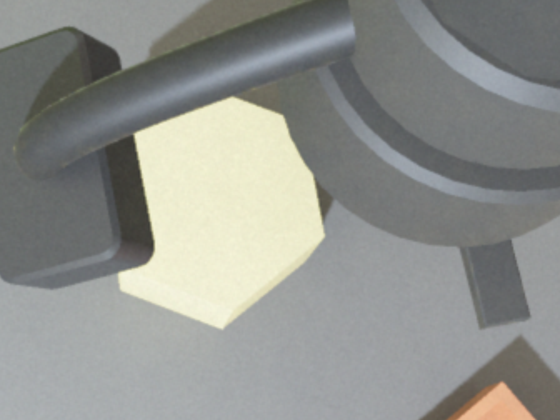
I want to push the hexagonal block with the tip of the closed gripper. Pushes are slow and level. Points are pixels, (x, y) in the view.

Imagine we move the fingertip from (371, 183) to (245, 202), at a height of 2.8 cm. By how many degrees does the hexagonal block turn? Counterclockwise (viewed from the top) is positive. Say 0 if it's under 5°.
0
